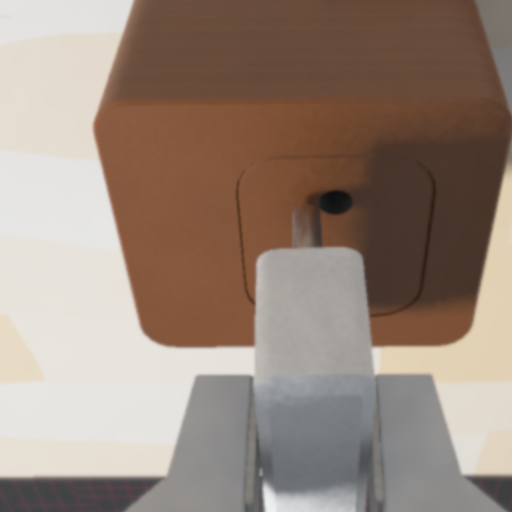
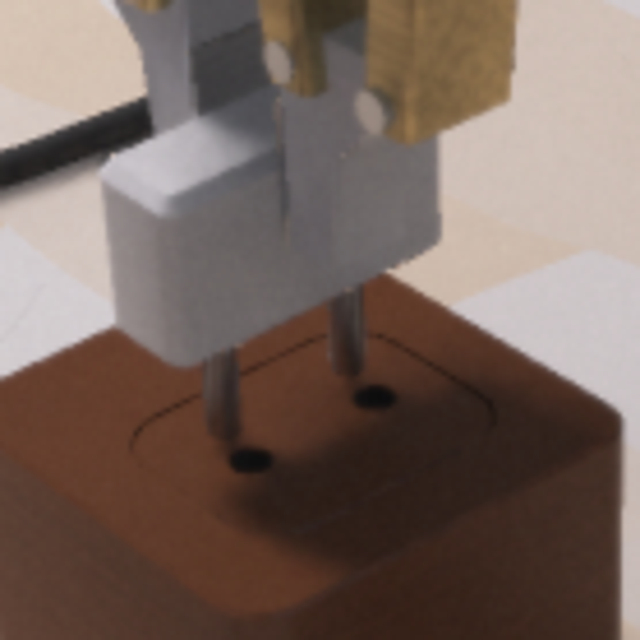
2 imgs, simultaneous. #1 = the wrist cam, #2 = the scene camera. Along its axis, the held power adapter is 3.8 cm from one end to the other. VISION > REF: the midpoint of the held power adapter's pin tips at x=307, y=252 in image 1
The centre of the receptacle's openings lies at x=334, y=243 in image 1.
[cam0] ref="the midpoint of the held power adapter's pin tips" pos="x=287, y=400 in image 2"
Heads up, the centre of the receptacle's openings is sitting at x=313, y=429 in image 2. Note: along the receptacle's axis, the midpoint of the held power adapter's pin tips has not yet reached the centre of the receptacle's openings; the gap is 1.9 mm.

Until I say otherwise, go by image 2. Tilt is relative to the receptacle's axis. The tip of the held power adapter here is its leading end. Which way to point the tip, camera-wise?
Toward the camera.

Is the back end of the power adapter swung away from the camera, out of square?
No

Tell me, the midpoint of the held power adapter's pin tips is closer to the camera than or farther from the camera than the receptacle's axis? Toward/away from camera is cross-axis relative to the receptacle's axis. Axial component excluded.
farther
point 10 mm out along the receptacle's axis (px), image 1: x=336, y=290
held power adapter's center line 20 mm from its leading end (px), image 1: x=311, y=356
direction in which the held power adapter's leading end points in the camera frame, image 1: [-0.03, -0.67, 0.75]
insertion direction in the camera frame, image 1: [0.00, -0.66, 0.75]
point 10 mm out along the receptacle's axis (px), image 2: x=308, y=356
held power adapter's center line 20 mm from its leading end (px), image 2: x=278, y=255
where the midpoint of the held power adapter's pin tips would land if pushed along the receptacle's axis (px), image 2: x=288, y=413
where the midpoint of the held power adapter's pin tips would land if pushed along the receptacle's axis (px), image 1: x=307, y=244
